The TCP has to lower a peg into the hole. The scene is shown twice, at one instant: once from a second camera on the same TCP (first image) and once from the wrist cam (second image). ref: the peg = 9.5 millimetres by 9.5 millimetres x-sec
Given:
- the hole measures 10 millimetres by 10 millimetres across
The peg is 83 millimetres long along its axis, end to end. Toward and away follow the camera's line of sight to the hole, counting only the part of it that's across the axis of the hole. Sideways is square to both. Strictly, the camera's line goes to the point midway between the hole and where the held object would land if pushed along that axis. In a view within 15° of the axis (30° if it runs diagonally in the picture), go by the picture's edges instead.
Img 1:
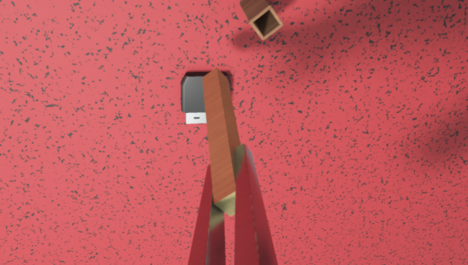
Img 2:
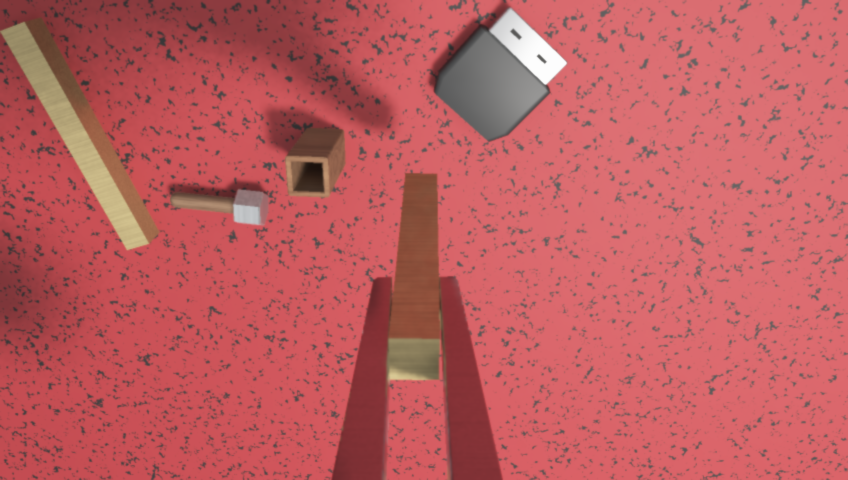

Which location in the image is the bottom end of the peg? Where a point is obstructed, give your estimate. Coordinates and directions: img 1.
(215, 78)
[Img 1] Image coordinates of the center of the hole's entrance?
(266, 23)
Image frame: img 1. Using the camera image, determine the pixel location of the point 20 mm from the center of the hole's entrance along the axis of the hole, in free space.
(276, 39)
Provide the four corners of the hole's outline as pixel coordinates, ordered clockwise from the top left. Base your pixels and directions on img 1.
(253, 22), (269, 9), (280, 24), (264, 36)
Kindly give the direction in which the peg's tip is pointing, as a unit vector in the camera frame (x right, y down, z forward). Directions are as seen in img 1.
[-0.11, -0.63, 0.77]
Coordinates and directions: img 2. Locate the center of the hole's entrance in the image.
(307, 177)
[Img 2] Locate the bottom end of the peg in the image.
(421, 188)
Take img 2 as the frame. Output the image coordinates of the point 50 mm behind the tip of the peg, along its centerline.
(417, 271)
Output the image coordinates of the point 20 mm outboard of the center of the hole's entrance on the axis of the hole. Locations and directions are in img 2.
(291, 203)
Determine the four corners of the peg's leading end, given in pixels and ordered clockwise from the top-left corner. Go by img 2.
(405, 173), (437, 173), (437, 203), (405, 202)
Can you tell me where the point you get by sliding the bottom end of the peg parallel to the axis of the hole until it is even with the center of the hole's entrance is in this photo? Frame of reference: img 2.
(423, 175)
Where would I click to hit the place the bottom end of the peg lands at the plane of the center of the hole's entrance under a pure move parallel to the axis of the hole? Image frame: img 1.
(212, 69)
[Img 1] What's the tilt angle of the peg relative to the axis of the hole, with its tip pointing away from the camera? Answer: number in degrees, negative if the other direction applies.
-1
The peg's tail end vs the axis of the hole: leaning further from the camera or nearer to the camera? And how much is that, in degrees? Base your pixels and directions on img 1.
further, 1 degree
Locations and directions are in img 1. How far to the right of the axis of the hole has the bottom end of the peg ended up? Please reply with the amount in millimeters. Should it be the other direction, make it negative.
-35
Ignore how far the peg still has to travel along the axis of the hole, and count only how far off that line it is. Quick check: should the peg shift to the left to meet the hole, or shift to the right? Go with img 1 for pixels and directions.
It should shift to the right.
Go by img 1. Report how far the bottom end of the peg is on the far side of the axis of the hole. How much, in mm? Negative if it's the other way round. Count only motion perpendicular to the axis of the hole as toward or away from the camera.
11
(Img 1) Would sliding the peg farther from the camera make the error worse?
Yes
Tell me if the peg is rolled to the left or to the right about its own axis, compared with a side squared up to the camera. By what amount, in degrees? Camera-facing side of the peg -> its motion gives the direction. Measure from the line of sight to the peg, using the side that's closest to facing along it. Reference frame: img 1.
left, 31 degrees
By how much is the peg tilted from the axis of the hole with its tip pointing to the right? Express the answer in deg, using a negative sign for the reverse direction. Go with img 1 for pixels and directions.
3
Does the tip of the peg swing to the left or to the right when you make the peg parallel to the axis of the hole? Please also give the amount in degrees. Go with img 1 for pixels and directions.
left, 3 degrees
